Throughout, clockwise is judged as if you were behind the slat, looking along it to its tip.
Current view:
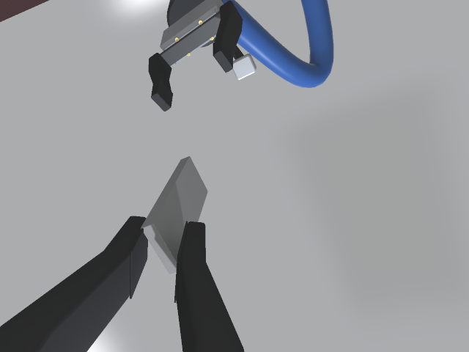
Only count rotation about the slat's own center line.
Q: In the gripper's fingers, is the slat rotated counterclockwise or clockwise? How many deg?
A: 30° counterclockwise
